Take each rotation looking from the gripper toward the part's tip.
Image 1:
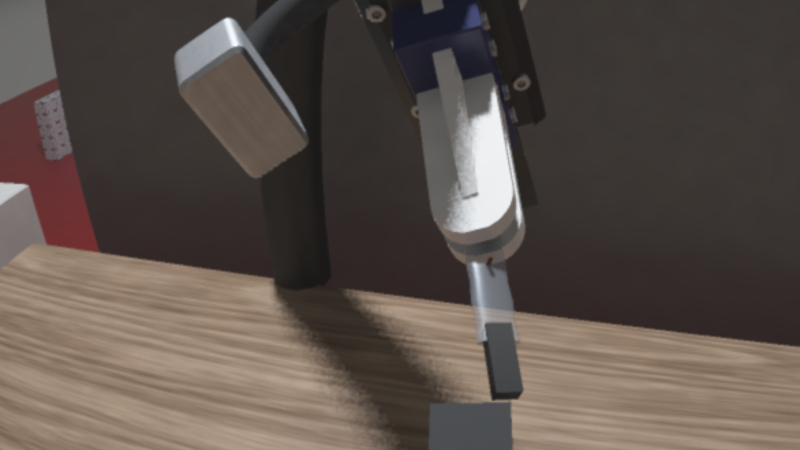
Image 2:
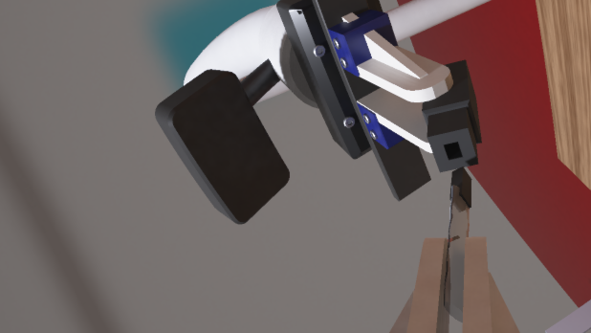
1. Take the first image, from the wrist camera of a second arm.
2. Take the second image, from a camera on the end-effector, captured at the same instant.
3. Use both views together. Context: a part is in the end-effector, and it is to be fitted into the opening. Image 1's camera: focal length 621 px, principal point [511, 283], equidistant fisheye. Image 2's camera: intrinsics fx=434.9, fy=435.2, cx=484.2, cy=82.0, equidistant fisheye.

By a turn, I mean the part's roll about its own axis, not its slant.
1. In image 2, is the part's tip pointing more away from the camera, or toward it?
Away
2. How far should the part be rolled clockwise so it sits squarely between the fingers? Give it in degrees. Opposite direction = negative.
27
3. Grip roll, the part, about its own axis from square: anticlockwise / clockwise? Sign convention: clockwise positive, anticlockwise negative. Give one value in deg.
-27
